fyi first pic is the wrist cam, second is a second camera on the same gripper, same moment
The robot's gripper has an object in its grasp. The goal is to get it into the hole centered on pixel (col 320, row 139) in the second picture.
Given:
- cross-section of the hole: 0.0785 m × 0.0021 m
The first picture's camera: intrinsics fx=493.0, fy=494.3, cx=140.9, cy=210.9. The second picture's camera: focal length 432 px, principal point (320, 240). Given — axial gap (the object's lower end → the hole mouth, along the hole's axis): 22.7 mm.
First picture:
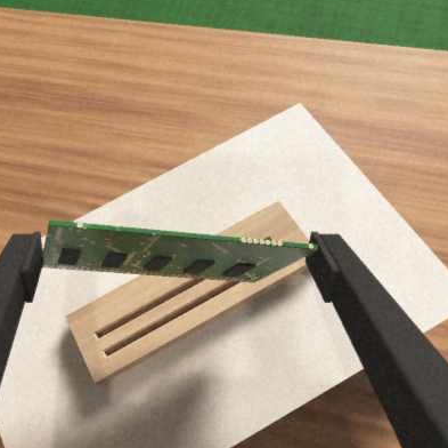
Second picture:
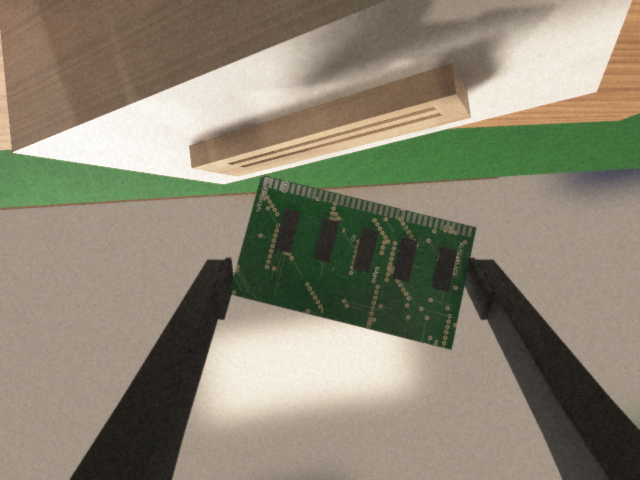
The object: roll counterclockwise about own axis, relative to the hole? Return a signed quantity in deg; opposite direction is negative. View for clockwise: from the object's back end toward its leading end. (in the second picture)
-28
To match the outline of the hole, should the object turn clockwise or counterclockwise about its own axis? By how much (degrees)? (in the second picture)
counterclockwise, 28°
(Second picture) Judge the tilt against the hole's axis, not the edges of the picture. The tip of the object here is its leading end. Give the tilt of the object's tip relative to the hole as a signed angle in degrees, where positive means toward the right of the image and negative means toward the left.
+21°
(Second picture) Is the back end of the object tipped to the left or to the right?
left
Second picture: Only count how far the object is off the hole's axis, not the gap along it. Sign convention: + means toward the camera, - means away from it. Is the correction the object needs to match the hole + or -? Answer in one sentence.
The correction is +.
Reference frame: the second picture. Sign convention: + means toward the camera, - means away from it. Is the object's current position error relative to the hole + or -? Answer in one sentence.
The error is -.
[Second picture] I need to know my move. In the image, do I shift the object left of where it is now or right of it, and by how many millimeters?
Left of it, 13.8 mm
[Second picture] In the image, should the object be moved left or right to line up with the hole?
Left
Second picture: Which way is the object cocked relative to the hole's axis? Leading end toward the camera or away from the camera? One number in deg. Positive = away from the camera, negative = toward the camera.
7
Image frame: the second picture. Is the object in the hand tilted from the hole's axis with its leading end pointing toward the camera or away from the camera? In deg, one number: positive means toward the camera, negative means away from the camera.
-7
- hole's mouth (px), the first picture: (195, 304)
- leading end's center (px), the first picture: (152, 273)
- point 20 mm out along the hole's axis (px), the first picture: (193, 288)
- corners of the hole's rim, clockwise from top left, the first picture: (106, 350), (277, 255), (280, 259), (109, 355)
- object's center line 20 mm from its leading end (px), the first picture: (168, 258)
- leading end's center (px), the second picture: (368, 201)
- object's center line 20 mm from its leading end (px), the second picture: (355, 255)
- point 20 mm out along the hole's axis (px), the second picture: (327, 196)
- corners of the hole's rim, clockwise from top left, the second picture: (231, 162), (429, 108), (430, 110), (234, 163)
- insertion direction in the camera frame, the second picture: [-0.13, -0.99, 0.05]
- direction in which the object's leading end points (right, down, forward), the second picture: [0.24, -0.96, 0.13]
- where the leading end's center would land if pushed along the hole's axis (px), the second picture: (359, 138)
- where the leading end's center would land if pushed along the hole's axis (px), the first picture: (158, 292)
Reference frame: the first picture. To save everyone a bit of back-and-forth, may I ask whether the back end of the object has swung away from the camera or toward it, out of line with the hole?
Toward
